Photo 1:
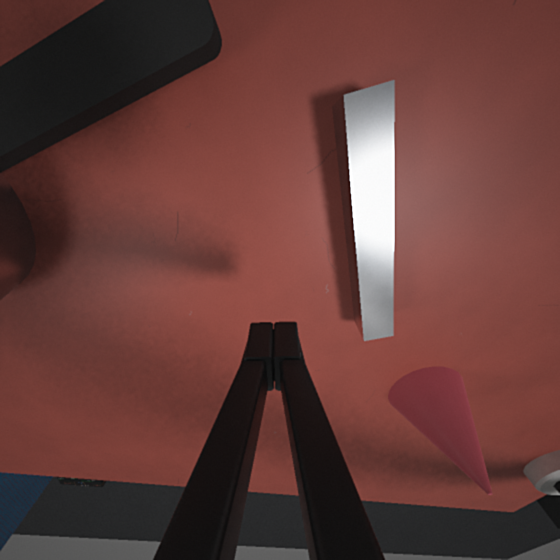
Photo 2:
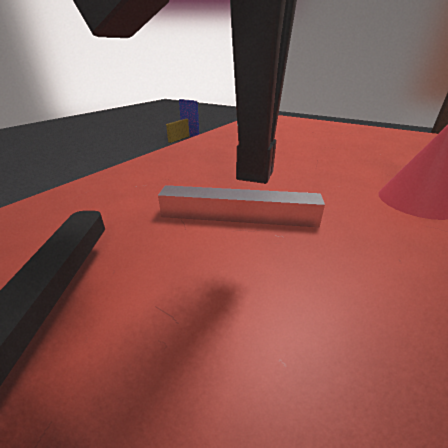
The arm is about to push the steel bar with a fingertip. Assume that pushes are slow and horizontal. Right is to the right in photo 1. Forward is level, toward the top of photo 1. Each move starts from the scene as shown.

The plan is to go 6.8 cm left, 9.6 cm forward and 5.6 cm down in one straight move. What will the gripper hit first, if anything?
The pan

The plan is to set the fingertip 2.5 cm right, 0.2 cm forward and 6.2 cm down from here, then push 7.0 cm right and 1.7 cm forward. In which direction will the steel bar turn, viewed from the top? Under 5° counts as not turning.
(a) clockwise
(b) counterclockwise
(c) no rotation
b

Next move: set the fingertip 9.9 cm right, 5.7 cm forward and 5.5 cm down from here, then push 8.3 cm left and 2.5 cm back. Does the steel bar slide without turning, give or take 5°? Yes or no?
No

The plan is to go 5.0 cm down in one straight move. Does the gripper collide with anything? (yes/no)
no

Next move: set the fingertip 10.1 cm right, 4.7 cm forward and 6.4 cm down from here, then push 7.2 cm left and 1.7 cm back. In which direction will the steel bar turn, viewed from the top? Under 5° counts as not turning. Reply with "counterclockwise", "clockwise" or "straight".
counterclockwise

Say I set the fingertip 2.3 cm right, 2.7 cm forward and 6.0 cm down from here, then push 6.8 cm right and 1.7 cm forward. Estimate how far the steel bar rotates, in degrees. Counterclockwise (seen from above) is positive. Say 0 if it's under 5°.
-23

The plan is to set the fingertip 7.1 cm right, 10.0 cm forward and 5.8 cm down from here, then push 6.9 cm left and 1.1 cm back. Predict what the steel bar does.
It slides, and turns counterclockwise by about 35° (seen from above).
